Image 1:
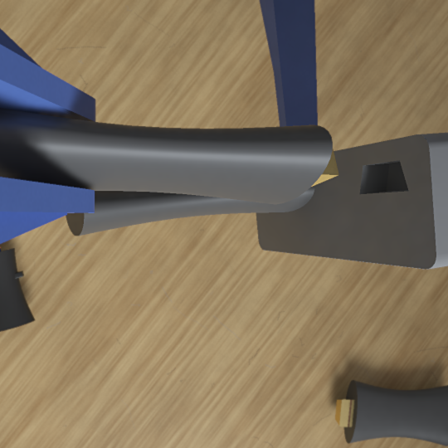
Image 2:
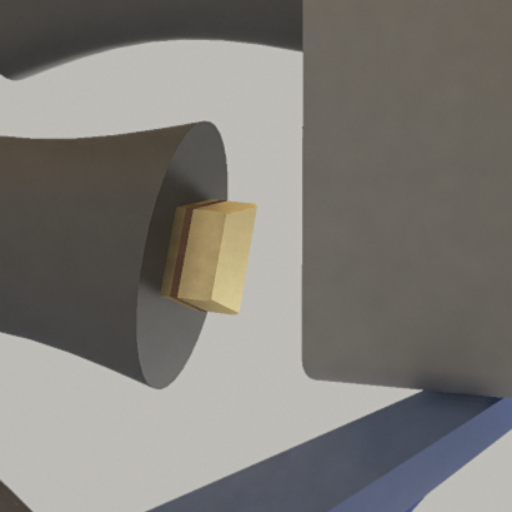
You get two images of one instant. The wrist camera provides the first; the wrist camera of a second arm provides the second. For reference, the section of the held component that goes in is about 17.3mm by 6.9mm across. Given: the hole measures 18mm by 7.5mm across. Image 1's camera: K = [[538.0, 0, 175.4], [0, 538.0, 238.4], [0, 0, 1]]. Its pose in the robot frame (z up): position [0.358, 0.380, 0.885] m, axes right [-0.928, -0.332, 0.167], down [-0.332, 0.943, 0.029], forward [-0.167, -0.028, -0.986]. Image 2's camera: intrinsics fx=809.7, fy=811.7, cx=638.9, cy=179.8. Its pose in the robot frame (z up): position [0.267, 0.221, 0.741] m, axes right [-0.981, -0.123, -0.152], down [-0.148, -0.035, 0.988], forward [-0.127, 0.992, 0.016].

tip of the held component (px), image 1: (320, 169)
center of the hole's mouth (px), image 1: (381, 177)
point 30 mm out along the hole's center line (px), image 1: (275, 188)
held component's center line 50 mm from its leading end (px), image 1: (112, 159)
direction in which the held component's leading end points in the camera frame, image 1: [0.97, 0.01, 0.24]
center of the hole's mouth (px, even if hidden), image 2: (344, 261)
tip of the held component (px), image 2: (233, 258)
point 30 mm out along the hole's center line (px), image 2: (188, 256)
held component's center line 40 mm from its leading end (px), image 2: (15, 233)
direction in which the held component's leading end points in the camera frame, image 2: [0.98, 0.08, -0.20]
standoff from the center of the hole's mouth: 0.0172 m
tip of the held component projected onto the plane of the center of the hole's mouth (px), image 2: (328, 261)
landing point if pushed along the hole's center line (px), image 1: (379, 163)
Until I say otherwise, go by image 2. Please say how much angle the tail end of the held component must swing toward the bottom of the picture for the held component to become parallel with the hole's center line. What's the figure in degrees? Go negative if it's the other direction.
+4
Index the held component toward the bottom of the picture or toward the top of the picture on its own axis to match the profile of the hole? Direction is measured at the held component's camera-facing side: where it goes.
down
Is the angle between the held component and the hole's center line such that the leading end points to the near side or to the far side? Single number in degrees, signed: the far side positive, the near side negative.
+8
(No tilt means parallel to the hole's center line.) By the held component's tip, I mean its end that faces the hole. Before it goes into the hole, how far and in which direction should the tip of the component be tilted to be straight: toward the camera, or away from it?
8° toward the camera
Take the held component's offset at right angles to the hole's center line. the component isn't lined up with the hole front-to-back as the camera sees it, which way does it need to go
back, away from the camera
